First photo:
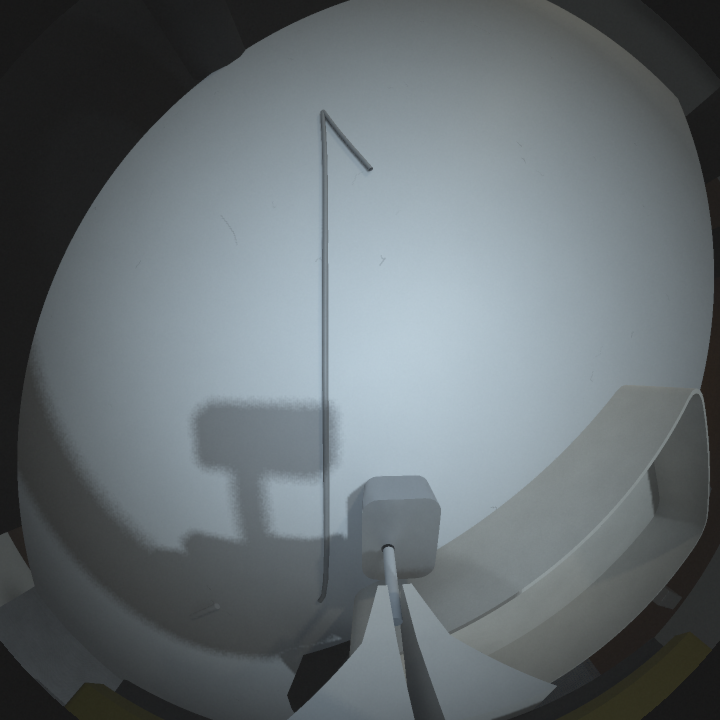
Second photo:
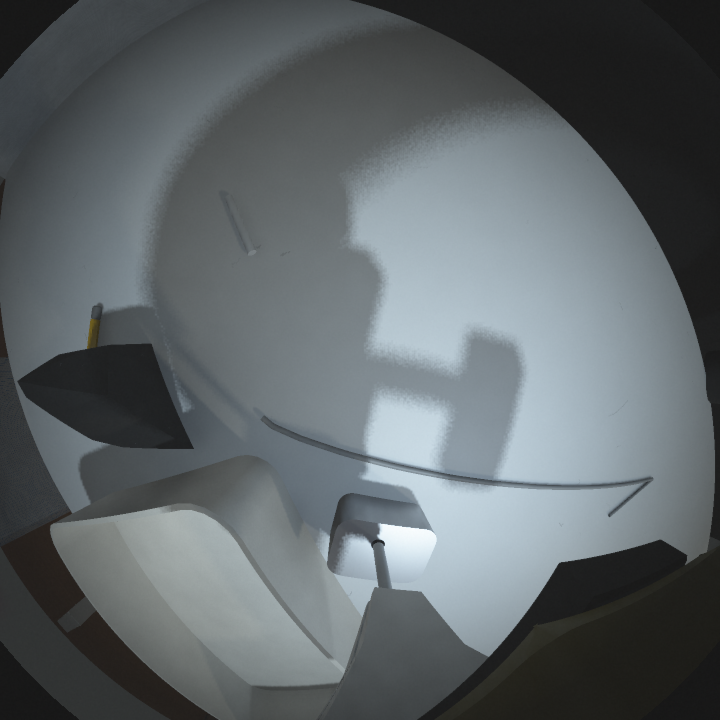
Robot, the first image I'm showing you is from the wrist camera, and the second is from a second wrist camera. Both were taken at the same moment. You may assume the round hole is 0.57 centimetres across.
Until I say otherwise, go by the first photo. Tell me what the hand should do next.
It's lined up and straight, so push it straight in.
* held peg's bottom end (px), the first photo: (388, 550)
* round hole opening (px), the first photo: (387, 549)
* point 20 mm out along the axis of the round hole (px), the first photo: (390, 578)
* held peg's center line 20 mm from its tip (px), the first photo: (391, 580)
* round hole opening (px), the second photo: (378, 544)
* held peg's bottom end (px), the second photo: (378, 546)
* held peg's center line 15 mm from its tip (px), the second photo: (381, 568)
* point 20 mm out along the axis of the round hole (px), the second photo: (382, 573)
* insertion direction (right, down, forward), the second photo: [-0.04, 0.03, 1.00]
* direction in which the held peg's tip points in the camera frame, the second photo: [-0.04, 0.02, 1.00]
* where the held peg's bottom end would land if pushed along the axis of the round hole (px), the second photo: (378, 545)
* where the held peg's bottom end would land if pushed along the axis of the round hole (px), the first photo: (388, 549)
